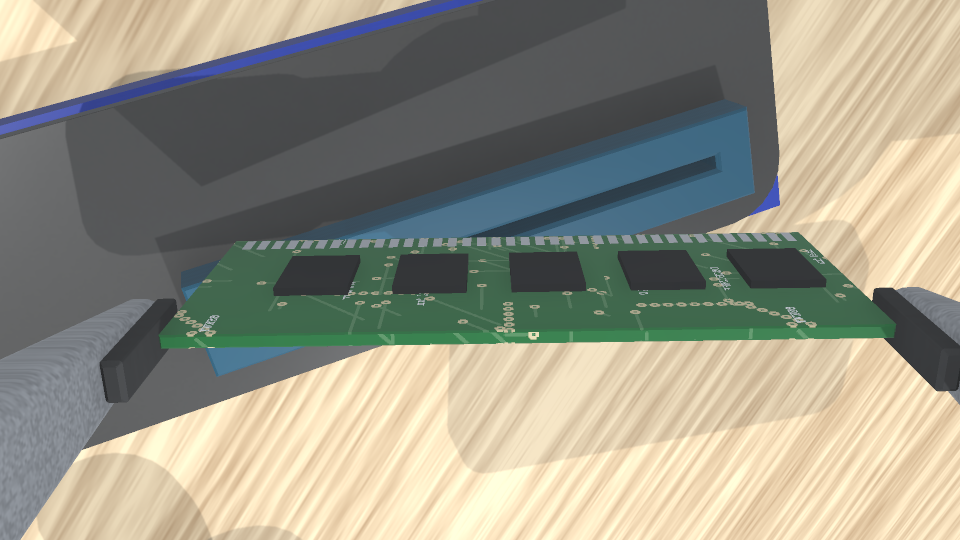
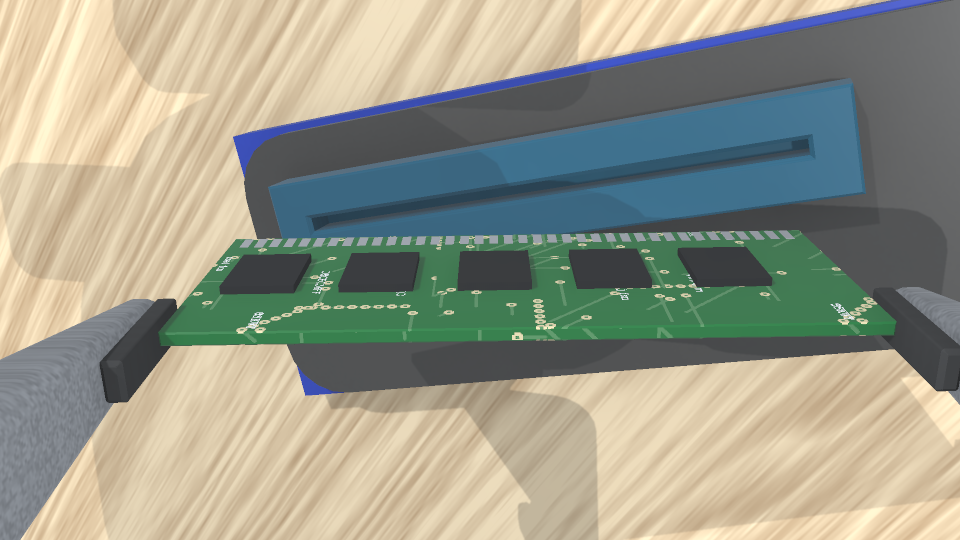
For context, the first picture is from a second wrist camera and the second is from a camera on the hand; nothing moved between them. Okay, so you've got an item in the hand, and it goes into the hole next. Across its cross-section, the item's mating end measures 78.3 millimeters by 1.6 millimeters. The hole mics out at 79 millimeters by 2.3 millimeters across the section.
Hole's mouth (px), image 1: (492, 237)
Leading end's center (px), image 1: (516, 241)
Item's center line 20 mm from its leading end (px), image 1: (521, 293)
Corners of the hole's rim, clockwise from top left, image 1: (247, 311), (711, 158), (712, 171), (252, 324)
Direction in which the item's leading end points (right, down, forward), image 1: [0.01, -0.34, 0.94]
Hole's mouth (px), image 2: (534, 190)
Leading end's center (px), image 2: (516, 239)
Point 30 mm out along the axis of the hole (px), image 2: (471, 243)
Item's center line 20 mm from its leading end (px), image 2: (521, 291)
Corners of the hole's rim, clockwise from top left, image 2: (315, 218), (799, 140), (801, 157), (318, 231)
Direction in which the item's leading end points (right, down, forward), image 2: [0.01, -0.34, 0.94]
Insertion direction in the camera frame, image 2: [0.31, -0.29, 0.90]
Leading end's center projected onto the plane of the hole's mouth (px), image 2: (540, 216)
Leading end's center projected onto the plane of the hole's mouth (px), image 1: (487, 213)
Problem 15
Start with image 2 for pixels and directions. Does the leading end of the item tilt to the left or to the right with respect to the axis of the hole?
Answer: Left
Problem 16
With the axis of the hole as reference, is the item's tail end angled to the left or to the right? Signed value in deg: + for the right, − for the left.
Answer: 18
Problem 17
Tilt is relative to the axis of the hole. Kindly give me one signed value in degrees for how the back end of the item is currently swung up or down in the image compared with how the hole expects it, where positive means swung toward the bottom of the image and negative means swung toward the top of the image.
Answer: +2°
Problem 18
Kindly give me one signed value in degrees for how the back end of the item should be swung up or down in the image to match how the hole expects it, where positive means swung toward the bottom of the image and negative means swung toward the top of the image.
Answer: -2°
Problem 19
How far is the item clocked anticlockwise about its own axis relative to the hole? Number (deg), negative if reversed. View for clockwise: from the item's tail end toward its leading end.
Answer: -12
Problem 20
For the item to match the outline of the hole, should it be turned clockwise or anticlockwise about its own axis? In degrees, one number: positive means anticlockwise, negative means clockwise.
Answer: 12
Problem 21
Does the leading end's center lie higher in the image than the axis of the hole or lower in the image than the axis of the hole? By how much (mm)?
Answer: 4.0 mm lower
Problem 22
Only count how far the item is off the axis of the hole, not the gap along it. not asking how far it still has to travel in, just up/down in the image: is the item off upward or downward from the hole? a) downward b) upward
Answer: a
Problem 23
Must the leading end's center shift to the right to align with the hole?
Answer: No
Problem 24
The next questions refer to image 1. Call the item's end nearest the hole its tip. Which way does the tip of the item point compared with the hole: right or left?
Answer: Right
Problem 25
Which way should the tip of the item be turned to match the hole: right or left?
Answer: Left
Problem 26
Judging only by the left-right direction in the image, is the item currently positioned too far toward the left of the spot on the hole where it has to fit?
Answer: Yes
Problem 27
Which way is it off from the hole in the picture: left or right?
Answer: Left
